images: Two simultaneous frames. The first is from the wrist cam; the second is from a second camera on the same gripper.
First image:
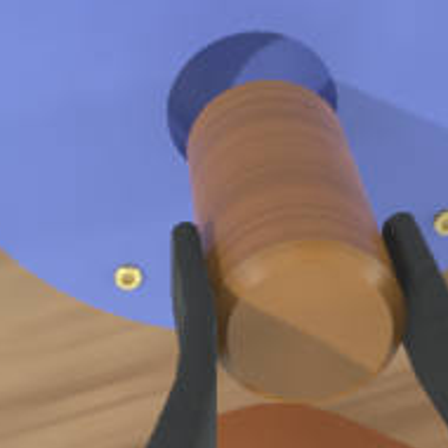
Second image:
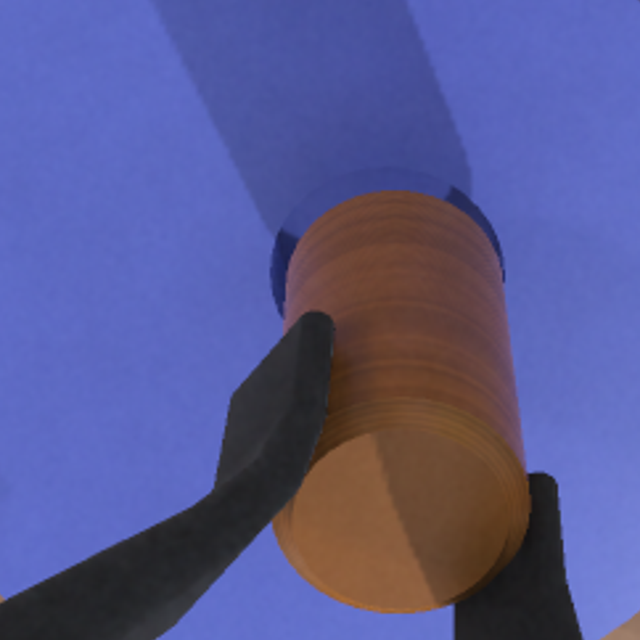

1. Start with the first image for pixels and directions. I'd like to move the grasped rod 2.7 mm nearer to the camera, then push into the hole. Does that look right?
Not yet. Tilt the grasped rod's back end 2 degrees to the right, pivoting on its tip. Then make that move, and guide it straight in.
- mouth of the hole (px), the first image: (252, 109)
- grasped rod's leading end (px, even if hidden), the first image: (264, 144)
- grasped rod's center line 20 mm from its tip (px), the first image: (281, 215)
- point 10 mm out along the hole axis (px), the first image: (262, 141)
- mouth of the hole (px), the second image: (387, 276)
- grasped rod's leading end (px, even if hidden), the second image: (394, 280)
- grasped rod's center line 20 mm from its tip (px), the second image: (396, 373)
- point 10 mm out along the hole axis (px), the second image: (385, 317)
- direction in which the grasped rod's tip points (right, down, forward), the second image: [-0.03, -0.52, 0.86]
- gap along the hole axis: 6.3 mm
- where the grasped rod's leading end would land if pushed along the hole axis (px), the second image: (395, 255)
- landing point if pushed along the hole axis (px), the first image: (257, 124)
